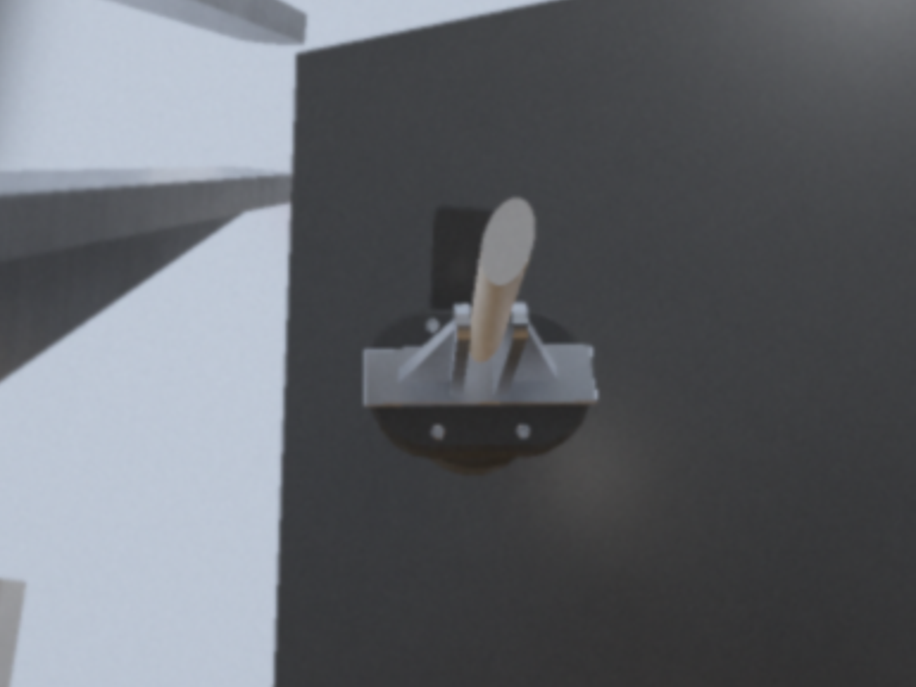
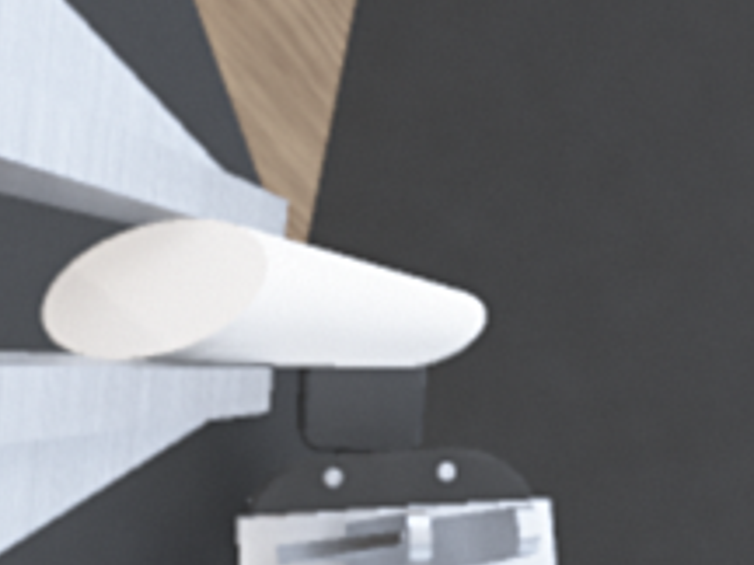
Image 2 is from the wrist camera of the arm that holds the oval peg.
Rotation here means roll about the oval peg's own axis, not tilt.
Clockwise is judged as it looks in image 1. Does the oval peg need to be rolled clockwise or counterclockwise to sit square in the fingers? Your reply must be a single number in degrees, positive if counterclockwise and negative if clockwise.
20
